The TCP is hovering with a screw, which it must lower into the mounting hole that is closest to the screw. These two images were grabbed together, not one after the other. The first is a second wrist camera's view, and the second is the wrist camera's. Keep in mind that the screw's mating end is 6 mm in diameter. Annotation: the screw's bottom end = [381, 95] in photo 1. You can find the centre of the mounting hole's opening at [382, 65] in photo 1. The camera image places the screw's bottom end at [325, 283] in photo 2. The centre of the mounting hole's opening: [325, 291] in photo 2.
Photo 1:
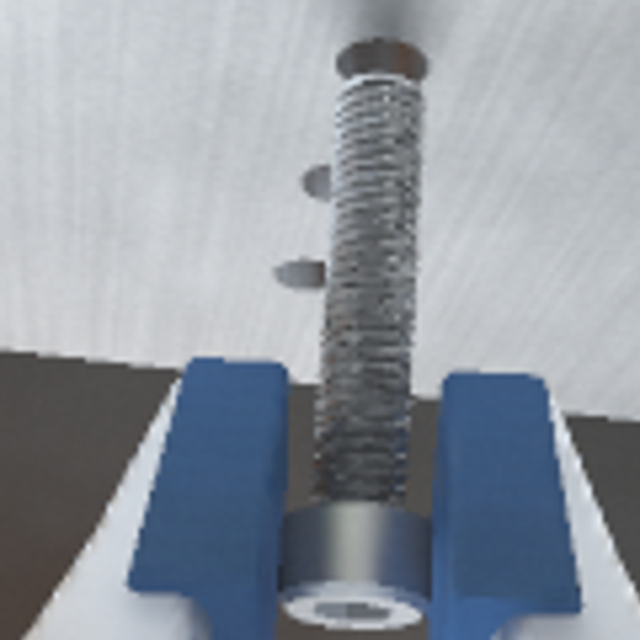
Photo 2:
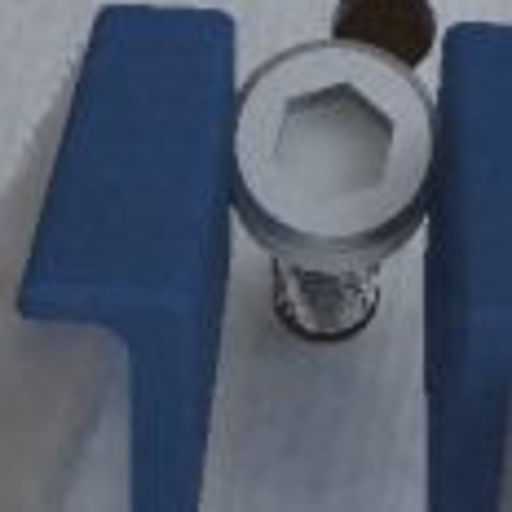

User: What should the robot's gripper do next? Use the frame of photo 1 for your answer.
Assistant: It's lined up and straight, so slide it straight in.
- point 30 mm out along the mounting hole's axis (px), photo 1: [358, 497]
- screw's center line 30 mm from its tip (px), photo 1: [357, 532]
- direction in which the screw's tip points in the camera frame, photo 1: [0.06, -0.96, 0.28]
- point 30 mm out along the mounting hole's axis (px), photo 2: [331, 179]
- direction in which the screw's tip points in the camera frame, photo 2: [0.01, 0.19, 0.98]
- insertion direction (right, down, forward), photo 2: [0.01, 0.19, 0.98]
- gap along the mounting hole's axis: 2.2 mm
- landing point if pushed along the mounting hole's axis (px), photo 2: [325, 290]
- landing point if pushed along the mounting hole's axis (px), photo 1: [382, 66]
